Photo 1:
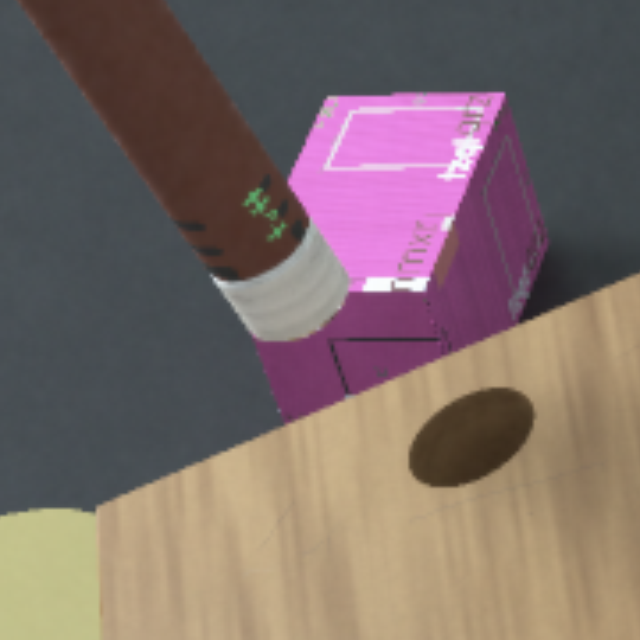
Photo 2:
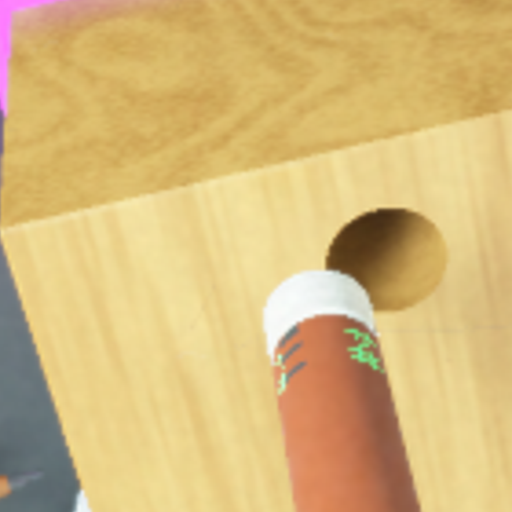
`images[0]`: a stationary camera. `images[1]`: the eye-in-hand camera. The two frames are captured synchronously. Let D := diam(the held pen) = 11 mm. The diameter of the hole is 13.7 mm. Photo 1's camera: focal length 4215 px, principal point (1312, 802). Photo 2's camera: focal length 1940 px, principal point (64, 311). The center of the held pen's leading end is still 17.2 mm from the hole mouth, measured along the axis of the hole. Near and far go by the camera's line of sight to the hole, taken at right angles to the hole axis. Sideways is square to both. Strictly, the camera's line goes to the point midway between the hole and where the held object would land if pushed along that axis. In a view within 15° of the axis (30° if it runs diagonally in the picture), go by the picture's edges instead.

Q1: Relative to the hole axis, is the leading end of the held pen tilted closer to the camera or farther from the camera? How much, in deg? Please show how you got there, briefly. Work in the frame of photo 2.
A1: If it were straight, the held pen would be seen about 32° from end-on
It's seen about 33° from end-on
Its tail end leans 33 - 32 = 1° farther from the camera, so its leading end points closer to the camera
So: closer, 1°

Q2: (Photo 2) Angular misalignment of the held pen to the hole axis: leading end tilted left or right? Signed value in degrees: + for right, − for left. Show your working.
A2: Leading end at (316, 310)
30 mm back along its center line: (352, 487)
If it were straight, that would be at (354, 483)
The difference has a component of 2.4 px left
At about 11.15 px/mm, that's 2.4 / 11.15 = 0.2 mm
Its tail end leans asin(0.2 / 30) = 0° that way
So: 0

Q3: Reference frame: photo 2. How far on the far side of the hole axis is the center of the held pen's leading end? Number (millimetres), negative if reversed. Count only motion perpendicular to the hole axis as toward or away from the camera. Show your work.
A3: Photo 2: leading end at (316, 310), hole at (386, 261)
Photo 1: leading end at (303, 308), hole at (471, 437)
Let g be the gap along the axis, d the offset away from photo 2's camera, and s the offset to the right in photo 2
s ≈ -8.5 mm
In photo 2 it looks 2.9 mm out along the axis: 0.52 g + 0.85 d + 0.03 s = 2.9
In photo 1 it looks 18.9 mm out along the axis: 0.82 g - 0.56 d - 0.13 s = 18.9
Solving: g = 17.1 mm, d = -6.7 mm
So: -6.7

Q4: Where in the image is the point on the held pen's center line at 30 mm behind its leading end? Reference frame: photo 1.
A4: (145, 78)

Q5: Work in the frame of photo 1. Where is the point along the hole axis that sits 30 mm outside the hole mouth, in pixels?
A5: (326, 215)

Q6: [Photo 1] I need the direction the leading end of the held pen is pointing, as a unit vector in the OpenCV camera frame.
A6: [0.32, 0.62, 0.72]

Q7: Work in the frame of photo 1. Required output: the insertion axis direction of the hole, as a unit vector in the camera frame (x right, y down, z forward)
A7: [0.31, 0.63, 0.71]

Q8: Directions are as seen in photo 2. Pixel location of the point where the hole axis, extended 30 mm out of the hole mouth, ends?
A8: (430, 413)

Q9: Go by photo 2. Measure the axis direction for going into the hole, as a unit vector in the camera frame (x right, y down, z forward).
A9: [0.00, -0.52, 0.85]

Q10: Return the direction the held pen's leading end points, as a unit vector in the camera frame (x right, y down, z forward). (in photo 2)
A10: [0.00, -0.53, 0.85]

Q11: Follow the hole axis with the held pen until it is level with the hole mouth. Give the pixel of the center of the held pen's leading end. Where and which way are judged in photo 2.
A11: (299, 230)

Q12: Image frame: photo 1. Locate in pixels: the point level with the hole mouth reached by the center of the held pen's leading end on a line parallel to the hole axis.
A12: (386, 431)

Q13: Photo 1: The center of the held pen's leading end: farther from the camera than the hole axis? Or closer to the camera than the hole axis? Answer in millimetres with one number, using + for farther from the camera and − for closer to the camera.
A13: 8.5

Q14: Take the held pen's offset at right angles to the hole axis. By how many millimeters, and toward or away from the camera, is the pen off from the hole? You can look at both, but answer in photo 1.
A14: 8.5 mm away from the camera.
